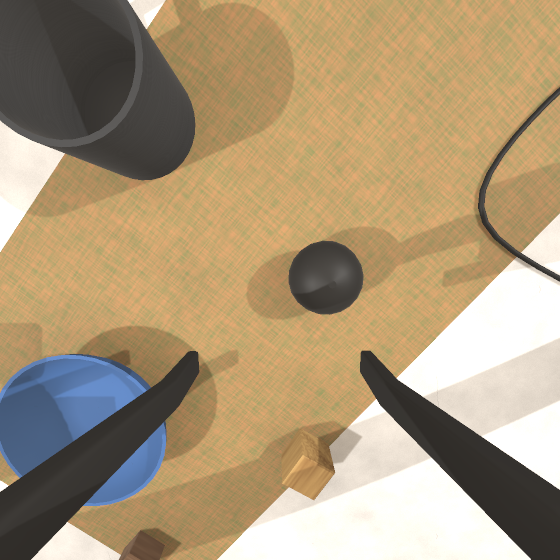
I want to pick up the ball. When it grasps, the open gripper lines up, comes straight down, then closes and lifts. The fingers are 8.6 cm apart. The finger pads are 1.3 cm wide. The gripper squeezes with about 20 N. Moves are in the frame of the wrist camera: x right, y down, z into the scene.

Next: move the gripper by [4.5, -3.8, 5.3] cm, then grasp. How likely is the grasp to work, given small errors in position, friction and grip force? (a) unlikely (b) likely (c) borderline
b

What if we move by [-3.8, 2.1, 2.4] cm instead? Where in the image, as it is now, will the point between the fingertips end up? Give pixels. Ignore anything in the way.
[218, 383]

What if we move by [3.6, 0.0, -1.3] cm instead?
[354, 370]
